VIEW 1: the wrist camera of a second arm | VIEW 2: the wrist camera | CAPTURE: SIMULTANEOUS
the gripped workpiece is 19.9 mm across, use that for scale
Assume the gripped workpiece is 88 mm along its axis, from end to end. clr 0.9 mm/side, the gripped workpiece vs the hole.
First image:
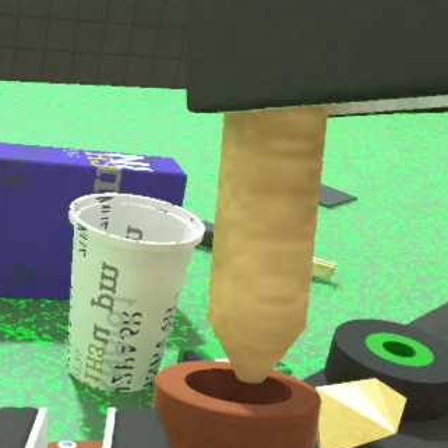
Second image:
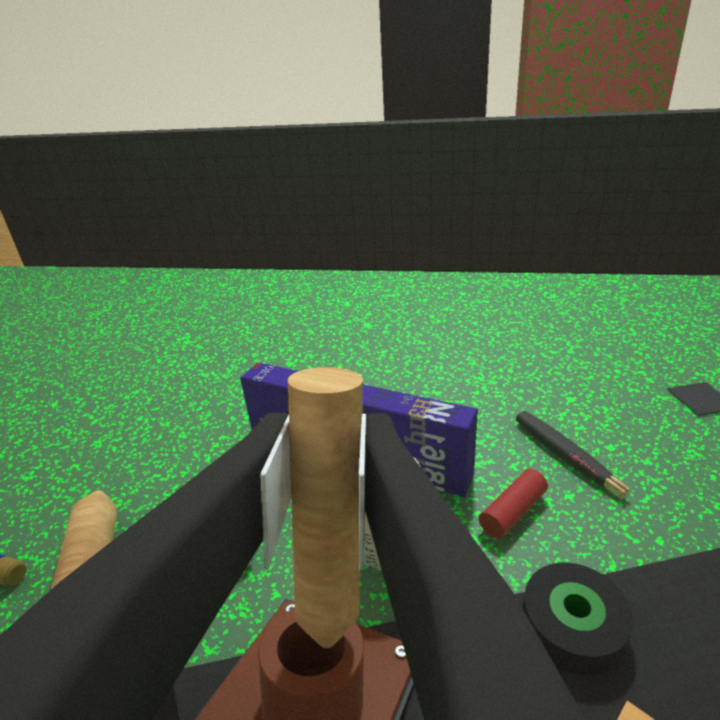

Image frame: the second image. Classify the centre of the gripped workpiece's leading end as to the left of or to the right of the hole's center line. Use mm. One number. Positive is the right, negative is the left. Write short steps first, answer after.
Leading end at (327, 641), hole at (311, 645)
Gap along the axis ≈ 0.3 mm
Pushed straight in, it lands at (327, 642)
Its miss has a component of 15.7 px to the right
Scale that way ≈ 3.19 px/mm
Offset = 15.7 / 3.19 = 4.9 mm
So: 4.9
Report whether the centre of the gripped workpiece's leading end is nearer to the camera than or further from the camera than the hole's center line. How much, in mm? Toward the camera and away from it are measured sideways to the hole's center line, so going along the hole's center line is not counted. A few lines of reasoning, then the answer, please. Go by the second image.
The second image: leading end at (327, 641), hole at (311, 645)
The first image: leading end at (250, 379), hole at (238, 385)
Let g be the gap along the axis, d the offset away from the second image's camera, and s the offset to the right in the second image
s ≈ 4.9 mm
In the second image it looks 0.7 mm out along the axis: 0.66 g + 0.75 d - 0.01 s = 0.7
In the first image it looks 1.6 mm out along the axis: 0.95 g + 0.18 d + 0.24 s = 1.6
Solving: g = 0.3 mm, d = 0.7 mm
So: Further, 0.7 mm
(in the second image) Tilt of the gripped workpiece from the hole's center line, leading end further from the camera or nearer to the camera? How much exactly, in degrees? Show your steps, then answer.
Leading end at (327, 641)
50 mm back along its center line: (326, 503)
If it were straight, that would be at (325, 509)
The difference has a component of 6.4 px further from the camera
At about 2.16 px/mm, that's 6.4 / 2.16 = 3.0 mm
Its rear end leans asin(3.0 / 50) = 3° that way, so its leading end points nearer to the camera
So: Nearer, 3°
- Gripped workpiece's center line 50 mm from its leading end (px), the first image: (273, 129)
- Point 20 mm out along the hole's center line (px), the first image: (251, 288)
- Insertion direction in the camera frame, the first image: [-0.11, 0.97, 0.24]
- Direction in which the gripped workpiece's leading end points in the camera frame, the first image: [-0.07, 0.98, 0.19]
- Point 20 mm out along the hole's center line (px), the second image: (310, 595)
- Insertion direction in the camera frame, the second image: [-0.02, 0.93, 0.36]
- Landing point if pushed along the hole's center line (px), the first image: (250, 380)
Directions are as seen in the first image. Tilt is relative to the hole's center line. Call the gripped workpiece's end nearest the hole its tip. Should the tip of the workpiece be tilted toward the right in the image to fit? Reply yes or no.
no
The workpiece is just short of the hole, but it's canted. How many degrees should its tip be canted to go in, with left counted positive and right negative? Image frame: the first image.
+3°
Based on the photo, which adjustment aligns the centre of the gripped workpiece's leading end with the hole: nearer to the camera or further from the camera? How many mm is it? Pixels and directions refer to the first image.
Nearer, 4.4 mm
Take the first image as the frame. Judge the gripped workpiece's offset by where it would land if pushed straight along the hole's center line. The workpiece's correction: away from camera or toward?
Toward the camera.
